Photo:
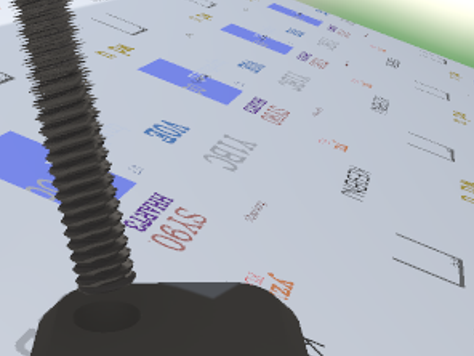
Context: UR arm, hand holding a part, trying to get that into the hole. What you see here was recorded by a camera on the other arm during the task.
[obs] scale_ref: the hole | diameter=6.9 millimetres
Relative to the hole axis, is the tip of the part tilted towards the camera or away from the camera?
Towards
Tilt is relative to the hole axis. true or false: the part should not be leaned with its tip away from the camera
false
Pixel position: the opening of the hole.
(106, 315)
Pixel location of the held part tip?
(107, 284)
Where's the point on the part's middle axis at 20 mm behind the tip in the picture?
(57, 71)
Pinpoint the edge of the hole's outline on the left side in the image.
(72, 317)
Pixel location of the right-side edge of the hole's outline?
(141, 314)
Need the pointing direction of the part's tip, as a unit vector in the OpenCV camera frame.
[0.20, 0.91, 0.37]
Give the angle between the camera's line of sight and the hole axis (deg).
63 degrees
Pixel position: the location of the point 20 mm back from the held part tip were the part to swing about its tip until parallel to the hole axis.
(96, 71)
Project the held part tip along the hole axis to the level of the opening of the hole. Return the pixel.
(108, 316)
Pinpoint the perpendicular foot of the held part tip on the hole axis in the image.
(105, 283)
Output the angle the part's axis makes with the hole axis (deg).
13 degrees
